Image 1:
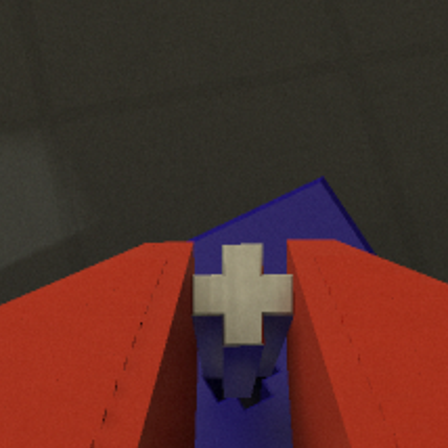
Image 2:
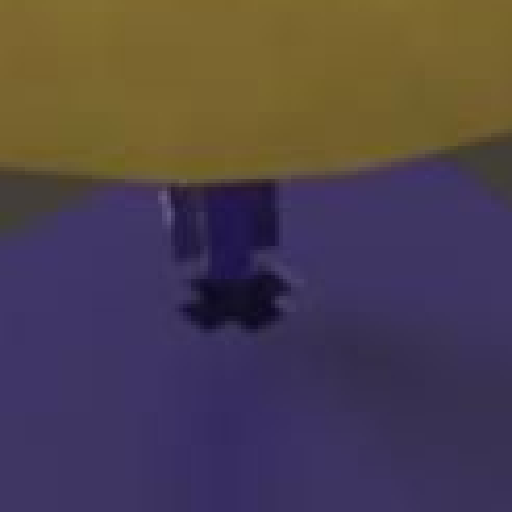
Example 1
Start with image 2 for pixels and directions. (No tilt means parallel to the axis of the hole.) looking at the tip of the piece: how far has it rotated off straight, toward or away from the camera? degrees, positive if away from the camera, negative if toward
+16°
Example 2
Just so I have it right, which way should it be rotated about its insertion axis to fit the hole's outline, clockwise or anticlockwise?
Anticlockwise
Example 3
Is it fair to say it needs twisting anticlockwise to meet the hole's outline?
Yes
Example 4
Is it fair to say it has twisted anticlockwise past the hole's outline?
No
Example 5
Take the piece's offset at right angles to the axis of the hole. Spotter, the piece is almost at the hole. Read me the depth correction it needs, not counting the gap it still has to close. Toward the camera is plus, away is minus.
-1.3 mm
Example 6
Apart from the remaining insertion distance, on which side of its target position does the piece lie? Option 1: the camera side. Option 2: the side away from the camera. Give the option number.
1
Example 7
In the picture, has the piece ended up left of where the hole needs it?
Yes
